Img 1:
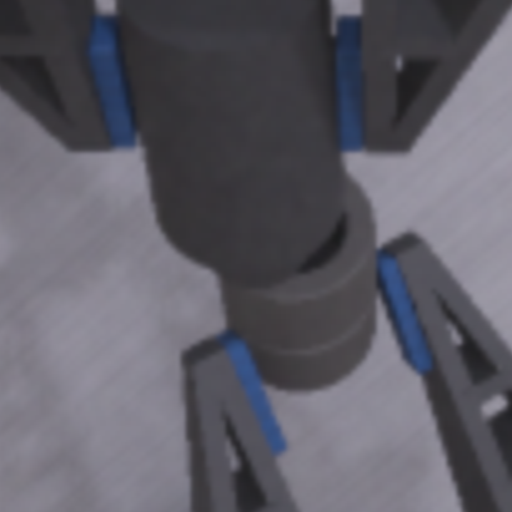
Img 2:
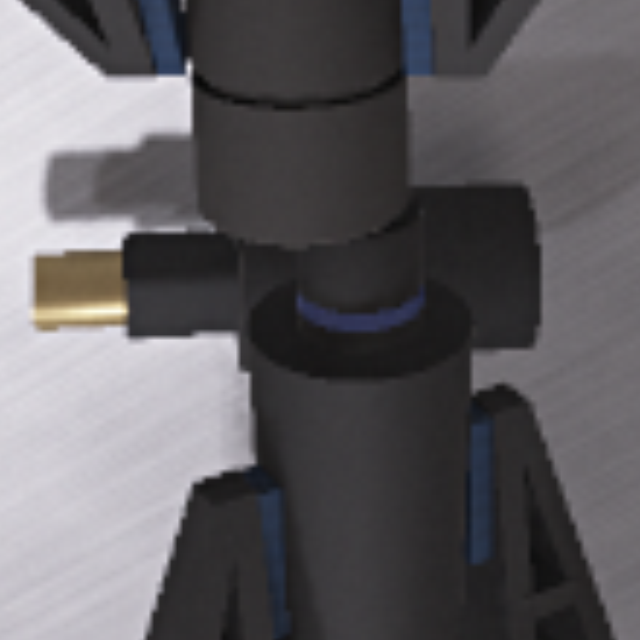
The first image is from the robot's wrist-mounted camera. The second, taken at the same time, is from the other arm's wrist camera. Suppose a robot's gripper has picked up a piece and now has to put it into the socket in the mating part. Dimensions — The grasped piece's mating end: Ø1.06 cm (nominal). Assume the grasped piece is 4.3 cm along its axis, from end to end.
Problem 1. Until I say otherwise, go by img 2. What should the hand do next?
Shift the piece 4.5 mm left and 0.9 mm to the far side. Then slide it straight in.
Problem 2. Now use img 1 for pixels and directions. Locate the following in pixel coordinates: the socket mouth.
(292, 224)
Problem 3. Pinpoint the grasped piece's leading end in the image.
(256, 247)
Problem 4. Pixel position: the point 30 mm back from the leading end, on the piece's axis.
(233, 67)
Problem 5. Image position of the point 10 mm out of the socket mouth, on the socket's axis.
(288, 173)
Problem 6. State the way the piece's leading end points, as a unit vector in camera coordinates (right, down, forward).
[0.00, 0.57, 0.82]
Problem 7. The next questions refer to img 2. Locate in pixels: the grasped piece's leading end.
(359, 208)
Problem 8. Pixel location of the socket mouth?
(304, 201)
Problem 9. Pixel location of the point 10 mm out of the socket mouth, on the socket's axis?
(307, 310)
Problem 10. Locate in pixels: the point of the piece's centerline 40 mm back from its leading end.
(362, 606)
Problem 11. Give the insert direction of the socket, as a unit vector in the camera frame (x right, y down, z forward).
[0.00, -0.94, -0.34]
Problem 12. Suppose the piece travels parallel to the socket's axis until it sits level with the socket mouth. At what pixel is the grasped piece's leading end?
(359, 204)
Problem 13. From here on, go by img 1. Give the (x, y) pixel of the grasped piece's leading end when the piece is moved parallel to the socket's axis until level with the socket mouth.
(257, 248)
